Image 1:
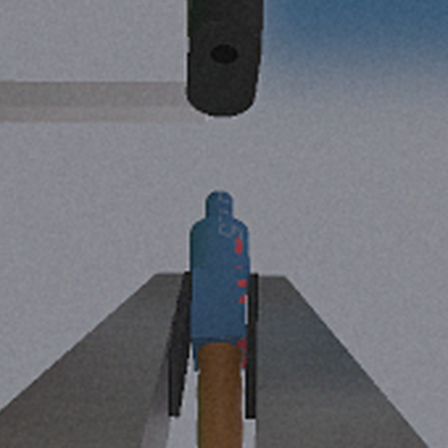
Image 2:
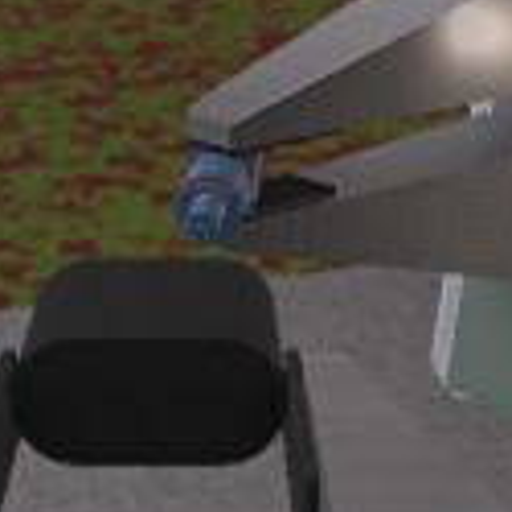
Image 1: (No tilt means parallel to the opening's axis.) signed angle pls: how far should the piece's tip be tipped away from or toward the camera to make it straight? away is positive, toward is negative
-8°
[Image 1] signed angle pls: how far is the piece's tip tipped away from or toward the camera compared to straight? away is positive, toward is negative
+8°
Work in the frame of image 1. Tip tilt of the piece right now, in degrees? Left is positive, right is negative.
+2°
